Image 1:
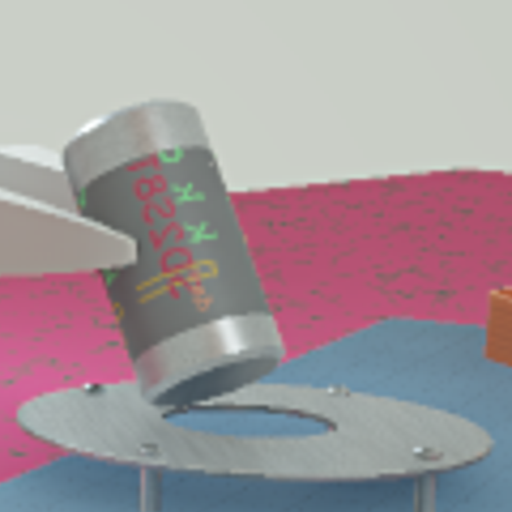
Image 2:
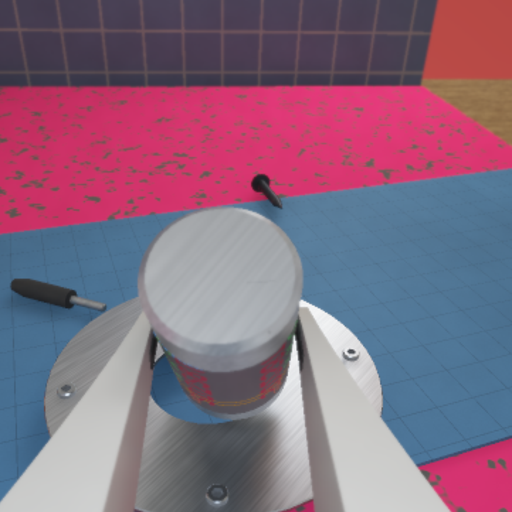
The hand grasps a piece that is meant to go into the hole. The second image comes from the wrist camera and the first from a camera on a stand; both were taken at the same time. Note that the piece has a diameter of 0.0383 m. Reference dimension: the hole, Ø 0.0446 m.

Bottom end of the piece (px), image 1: (216, 382)
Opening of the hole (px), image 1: (249, 420)
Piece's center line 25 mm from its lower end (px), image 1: (185, 293)
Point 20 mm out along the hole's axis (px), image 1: (253, 344)
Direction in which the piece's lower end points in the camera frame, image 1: [0.29, 0.92, -0.25]
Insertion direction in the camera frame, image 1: [-0.03, 0.98, 0.18]
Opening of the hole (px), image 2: (209, 377)
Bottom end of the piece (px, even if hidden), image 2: (233, 365)
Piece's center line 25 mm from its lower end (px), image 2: (229, 341)
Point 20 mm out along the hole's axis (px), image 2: (209, 334)
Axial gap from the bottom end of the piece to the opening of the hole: 10.1 mm
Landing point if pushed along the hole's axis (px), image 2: (232, 386)
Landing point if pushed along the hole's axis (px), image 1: (214, 421)
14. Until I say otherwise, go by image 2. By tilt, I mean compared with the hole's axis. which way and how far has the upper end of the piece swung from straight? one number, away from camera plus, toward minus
-31.4°
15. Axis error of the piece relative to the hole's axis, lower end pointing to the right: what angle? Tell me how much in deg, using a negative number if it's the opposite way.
+3.7
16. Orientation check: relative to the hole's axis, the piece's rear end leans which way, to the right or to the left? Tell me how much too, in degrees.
3.7 degrees left
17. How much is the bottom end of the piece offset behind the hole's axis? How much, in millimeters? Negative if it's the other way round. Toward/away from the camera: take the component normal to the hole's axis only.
-4.8
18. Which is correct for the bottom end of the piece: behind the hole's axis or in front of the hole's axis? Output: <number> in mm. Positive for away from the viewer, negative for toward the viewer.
-4.8
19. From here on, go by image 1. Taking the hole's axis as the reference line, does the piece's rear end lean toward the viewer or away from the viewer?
Away
